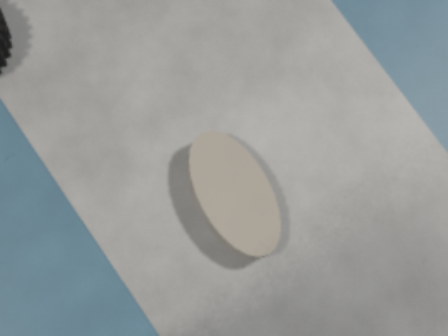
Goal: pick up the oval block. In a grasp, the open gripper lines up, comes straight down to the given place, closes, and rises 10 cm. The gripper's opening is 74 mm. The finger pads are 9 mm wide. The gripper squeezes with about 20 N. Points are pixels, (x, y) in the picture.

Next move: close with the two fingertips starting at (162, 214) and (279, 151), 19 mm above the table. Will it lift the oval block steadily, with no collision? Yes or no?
No
